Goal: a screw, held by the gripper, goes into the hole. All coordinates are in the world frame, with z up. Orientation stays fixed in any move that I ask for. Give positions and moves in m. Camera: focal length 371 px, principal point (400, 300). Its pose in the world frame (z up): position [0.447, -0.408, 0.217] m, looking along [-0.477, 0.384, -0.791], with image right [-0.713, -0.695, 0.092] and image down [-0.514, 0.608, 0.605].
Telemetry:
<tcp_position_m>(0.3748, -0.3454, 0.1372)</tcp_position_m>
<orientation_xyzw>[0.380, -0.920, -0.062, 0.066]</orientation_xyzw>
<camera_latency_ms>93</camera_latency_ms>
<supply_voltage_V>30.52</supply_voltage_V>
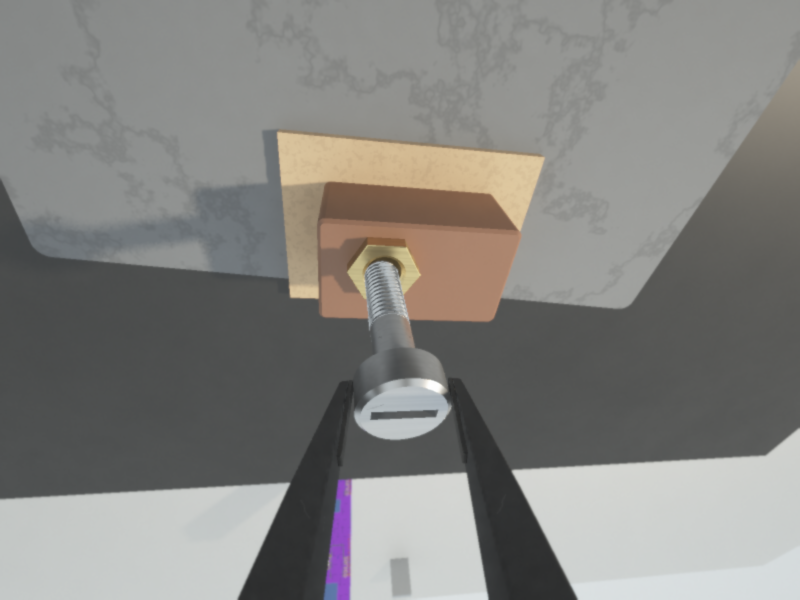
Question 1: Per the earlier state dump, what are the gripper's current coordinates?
(0.3748, -0.3454, 0.1372)
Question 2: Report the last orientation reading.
[0.380, -0.920, -0.062, 0.066]
